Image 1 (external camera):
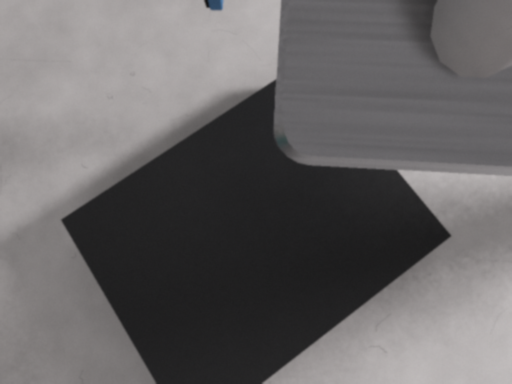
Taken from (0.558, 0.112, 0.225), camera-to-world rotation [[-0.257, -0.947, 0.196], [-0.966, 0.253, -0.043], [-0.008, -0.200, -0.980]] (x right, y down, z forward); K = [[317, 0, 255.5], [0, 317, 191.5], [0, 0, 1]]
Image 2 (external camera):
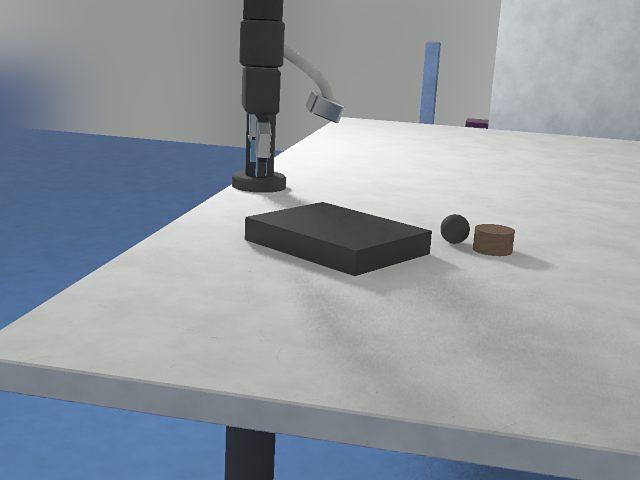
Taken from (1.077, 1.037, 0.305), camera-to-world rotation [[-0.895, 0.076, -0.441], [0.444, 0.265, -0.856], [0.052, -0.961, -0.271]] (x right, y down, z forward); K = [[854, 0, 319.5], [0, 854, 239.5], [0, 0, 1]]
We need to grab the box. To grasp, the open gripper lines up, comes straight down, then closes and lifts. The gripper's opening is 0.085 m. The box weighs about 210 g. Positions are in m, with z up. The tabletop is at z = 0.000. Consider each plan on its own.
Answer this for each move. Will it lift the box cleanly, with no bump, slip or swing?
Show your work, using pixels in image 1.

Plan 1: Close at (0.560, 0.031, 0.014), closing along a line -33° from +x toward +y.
Open fingertips: (360, 286) and (391, 164)
Their height above the table: 0.014 m
Way in: a finger hits the box at (358, 287).
Answer: No

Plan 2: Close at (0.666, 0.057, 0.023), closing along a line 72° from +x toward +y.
Open fingertips: (234, 81) and (356, 86)
Their height above the table: 0.023 m
Way in: clear.
The fingers overlap it by 0.008 m from their tips.
They meet a corner or a slope.
That's too steep for friction to hold.
Answer: No
